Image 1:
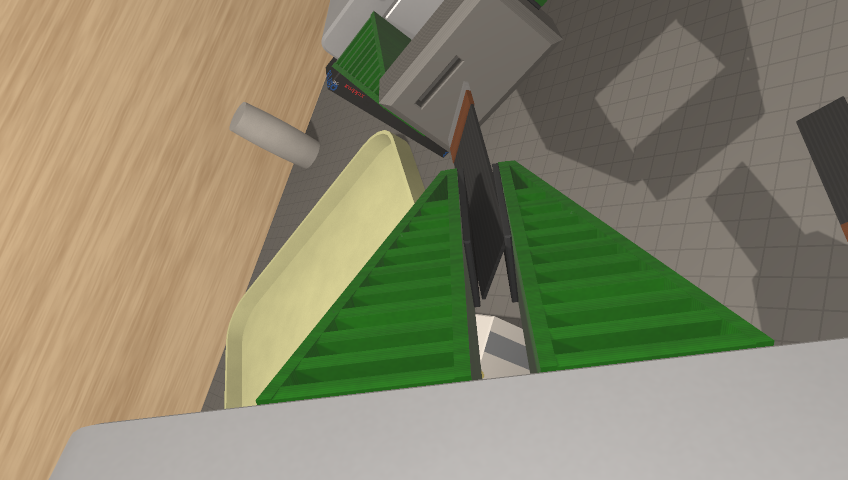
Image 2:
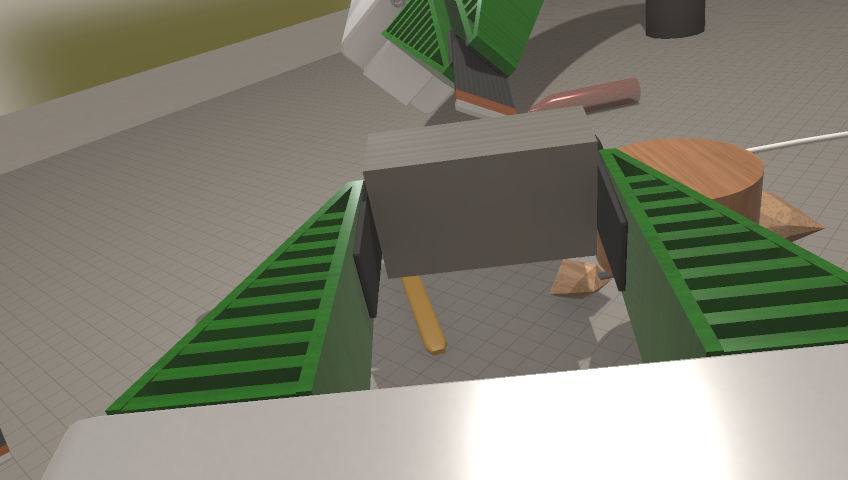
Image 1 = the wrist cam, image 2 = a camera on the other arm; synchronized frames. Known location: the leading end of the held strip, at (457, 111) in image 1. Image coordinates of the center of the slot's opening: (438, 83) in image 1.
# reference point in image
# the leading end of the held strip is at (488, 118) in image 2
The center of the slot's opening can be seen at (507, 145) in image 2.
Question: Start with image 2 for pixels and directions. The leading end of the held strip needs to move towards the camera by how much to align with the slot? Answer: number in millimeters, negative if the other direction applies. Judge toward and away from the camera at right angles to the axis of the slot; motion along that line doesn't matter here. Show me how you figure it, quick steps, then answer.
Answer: Image 2: tip at (488, 118), slot at (507, 145)
Image 1: tip at (457, 111), slot at (438, 83)
Let g be the gap along the axis, d the offset away from image 2's camera, and s the offset to the right in image 2
s ≈ -3.0 mm
In image 2 it looks 6.7 mm out along the axis: 0.49 g - 0.87 d - 0.02 s = 6.7
In image 1 it looks 6.6 mm out along the axis: 0.43 g + 0.7 d + 0.58 s = 6.6
Solving: g = 16.6 mm, d = 1.7 mm
Final answer: +1.7
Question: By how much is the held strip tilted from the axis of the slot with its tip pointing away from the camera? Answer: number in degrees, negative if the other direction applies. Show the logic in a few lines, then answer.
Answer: Tip at (488, 118)
30 mm back along its center line: (480, 71)
If it were straight, that would be at (479, 64)
The difference has a component of 6.5 px away from the camera
At about 3.71 px/mm, that's 6.5 / 3.71 = 1.8 mm
Its tail end leans asin(1.8 / 30) = 3° that way, so its tip points towards the camera
Final answer: -3
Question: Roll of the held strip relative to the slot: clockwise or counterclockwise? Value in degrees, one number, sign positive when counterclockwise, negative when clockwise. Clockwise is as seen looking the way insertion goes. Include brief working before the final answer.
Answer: Across its tip, its midline runs from (456, 108) to (519, 128)
Matched to the slot, that would run from (454, 122) to (521, 113)
So it's rolled about 27° counterclockwise
Final answer: +27
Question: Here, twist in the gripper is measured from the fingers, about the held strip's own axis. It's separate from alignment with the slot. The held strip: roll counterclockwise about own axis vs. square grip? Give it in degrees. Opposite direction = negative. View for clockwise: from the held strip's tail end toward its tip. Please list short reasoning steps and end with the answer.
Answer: Across its tip, its midline runs from (456, 108) to (519, 128)
Square in the fingers, that would run from (462, 97) to (512, 138)
So it's rolled about 21° clockwise
Final answer: -21
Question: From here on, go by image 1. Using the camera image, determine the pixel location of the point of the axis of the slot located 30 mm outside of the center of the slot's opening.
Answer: (446, 145)
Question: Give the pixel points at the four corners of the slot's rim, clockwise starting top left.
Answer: (456, 56), (462, 61), (421, 108), (415, 103)
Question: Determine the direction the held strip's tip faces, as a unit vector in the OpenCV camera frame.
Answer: [-0.08, -0.65, 0.76]
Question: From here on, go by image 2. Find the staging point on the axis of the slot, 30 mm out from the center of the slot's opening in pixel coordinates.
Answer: (495, 82)
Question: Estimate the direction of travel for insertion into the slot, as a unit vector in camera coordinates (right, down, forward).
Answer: [-0.01, 0.60, -0.80]
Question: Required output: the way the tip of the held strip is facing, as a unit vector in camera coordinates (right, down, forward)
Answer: [-0.02, 0.55, -0.83]
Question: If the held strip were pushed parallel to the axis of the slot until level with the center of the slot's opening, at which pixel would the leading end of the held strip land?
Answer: (494, 156)
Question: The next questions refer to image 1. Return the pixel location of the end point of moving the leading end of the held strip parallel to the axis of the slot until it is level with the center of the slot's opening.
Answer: (452, 79)
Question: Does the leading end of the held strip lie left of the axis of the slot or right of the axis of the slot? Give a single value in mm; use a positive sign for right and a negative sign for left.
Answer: +3.5
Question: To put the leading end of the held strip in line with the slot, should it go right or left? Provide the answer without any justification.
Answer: Left
